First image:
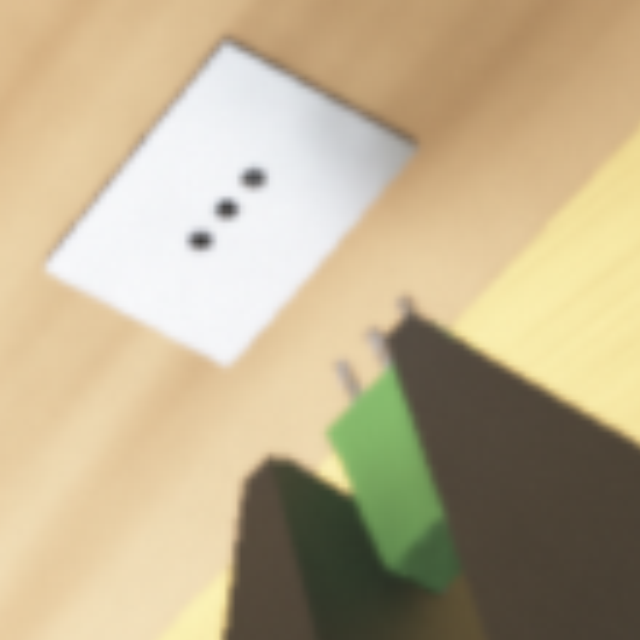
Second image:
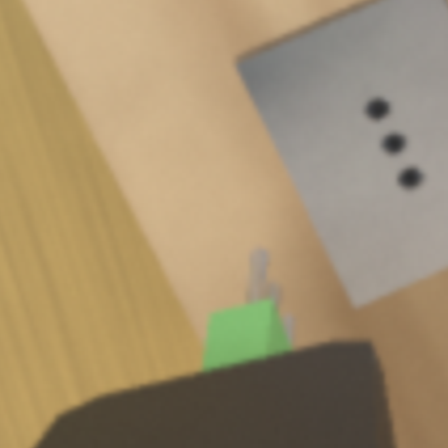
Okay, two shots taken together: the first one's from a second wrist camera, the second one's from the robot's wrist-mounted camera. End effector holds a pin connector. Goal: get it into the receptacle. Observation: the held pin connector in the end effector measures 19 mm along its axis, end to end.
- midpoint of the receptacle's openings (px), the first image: (226, 210)
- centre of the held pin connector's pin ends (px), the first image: (373, 333)
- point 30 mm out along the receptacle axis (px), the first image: (242, 528)
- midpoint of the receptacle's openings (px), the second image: (394, 145)
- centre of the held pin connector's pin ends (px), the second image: (273, 288)
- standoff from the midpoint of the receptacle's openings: 7.4 mm
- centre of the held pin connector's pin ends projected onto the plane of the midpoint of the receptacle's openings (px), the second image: (271, 220)
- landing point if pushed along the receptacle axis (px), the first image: (365, 262)

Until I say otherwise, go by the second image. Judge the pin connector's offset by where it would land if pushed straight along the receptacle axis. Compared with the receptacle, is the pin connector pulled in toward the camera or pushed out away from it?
Pushed out

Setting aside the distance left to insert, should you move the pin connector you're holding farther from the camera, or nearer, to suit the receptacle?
Nearer

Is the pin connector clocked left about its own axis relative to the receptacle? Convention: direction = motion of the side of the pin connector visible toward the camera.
no

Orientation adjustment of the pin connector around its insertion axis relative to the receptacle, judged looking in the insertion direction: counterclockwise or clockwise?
counterclockwise

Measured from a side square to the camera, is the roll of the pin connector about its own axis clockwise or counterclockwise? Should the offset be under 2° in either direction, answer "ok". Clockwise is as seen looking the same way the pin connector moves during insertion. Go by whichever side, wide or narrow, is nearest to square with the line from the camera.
counterclockwise

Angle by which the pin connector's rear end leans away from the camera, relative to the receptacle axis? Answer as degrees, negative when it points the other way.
+10

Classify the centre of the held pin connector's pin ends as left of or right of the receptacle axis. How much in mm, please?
left, 7.7 mm

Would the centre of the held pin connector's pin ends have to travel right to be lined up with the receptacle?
yes
